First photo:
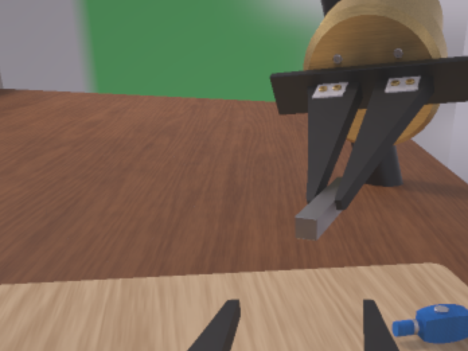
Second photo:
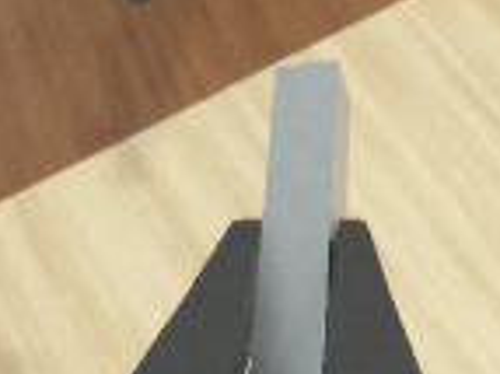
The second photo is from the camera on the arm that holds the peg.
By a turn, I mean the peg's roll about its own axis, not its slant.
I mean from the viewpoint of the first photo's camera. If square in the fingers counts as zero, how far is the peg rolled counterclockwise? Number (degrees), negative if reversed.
-9
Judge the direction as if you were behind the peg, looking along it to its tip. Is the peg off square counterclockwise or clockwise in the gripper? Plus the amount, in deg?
9° counterclockwise
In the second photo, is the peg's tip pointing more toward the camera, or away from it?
away
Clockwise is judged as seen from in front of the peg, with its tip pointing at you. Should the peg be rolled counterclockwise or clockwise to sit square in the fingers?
counterclockwise
